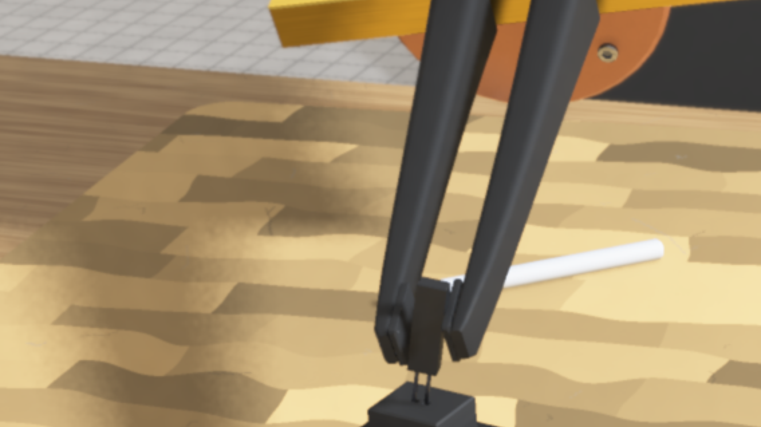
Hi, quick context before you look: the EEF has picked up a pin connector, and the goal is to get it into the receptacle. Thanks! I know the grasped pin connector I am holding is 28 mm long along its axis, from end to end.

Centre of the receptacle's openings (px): [421, 401]
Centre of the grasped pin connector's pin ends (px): [419, 402]
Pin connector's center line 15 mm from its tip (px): [427, 338]
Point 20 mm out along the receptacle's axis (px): [414, 310]
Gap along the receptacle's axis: 0.0005 m
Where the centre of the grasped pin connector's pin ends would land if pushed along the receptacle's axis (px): [420, 404]
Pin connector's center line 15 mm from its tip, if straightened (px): [415, 334]
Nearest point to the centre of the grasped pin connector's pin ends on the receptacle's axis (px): [421, 399]
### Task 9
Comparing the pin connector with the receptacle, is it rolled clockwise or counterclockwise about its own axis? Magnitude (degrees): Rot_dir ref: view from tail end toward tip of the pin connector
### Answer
Unclear from this view: probably between 5 degrees counterclockwise and 43 degrees counterclockwise. A closer look or another angle would help.
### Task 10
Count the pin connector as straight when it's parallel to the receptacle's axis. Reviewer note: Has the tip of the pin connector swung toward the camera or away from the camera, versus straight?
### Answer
The tip has swung 7° away from the camera.
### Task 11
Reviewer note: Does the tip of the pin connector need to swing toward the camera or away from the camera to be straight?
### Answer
The tip needs to swing 7° toward the camera.
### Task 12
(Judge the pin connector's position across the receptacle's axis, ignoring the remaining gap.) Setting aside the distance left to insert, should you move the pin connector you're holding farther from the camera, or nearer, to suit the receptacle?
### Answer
Farther
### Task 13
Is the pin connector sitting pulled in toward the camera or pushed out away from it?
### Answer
Pulled in toward the camera, 1.1 mm.
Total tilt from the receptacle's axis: 11 degrees
